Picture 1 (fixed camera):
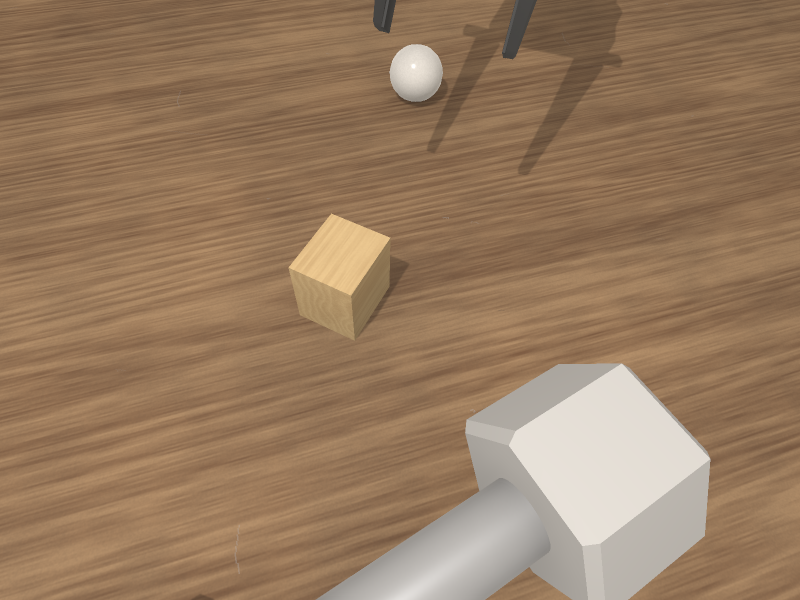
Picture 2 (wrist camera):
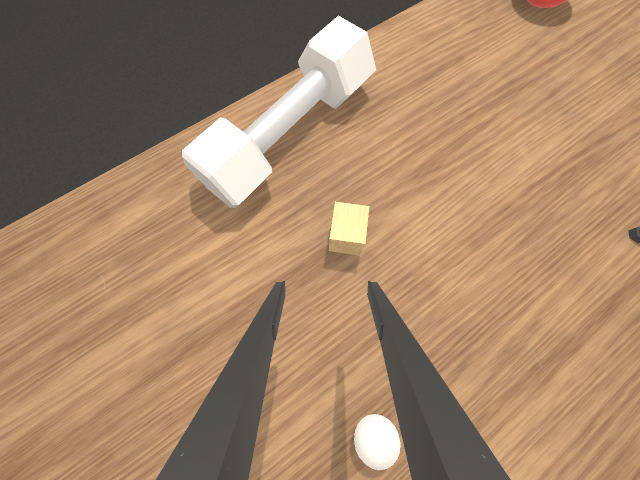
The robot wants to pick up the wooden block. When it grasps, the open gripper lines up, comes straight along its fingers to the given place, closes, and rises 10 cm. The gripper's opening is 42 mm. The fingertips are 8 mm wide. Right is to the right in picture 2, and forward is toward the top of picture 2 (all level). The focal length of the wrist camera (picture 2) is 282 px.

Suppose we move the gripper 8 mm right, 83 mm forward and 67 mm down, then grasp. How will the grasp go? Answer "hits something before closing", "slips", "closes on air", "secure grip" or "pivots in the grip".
hits something before closing
